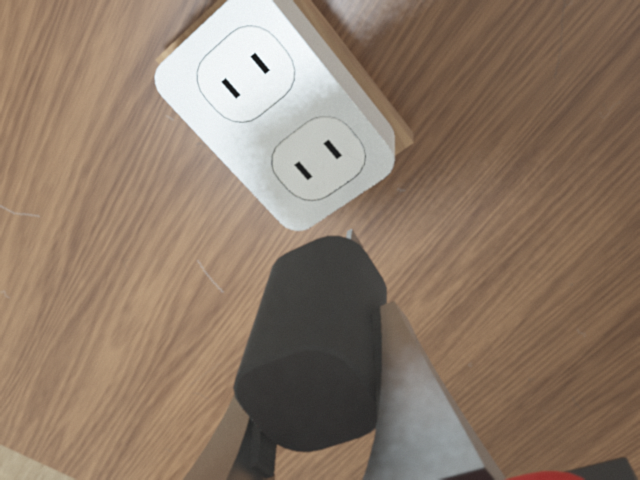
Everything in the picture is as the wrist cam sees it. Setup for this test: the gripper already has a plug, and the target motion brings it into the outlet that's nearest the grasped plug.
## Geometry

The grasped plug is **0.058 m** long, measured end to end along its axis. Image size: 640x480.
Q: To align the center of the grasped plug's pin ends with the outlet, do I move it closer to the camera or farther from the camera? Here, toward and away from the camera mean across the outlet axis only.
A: closer
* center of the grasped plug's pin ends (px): [335, 247]
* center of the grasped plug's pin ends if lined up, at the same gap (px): [300, 224]
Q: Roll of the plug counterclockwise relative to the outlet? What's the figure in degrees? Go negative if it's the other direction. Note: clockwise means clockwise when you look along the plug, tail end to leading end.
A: -8.7
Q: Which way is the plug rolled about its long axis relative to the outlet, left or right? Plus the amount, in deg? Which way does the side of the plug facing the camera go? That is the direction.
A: 8.7° right
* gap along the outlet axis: 42.6 mm
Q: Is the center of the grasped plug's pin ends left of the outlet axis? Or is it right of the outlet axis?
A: right
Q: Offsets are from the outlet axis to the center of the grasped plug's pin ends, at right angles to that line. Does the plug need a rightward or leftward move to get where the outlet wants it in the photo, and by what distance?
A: Leftward, 10.7 mm
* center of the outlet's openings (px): [317, 160]
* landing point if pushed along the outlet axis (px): [346, 180]
